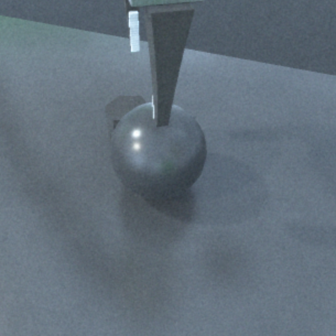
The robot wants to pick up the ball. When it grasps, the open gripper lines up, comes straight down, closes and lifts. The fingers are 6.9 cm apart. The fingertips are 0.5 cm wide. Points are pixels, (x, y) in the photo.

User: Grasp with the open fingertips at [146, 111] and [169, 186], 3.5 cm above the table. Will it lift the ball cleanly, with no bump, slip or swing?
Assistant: Yes.
